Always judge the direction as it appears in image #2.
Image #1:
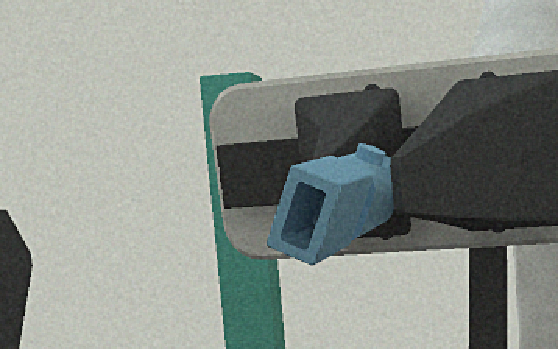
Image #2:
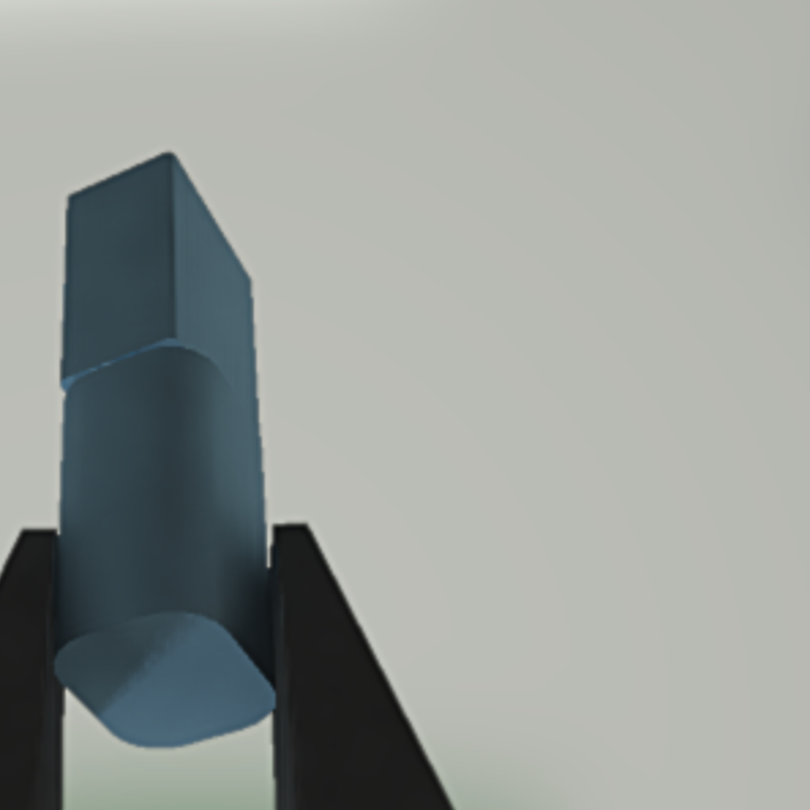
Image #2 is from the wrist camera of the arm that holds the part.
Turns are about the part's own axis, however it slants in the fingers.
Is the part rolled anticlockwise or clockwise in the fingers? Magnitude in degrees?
Anticlockwise, 26°
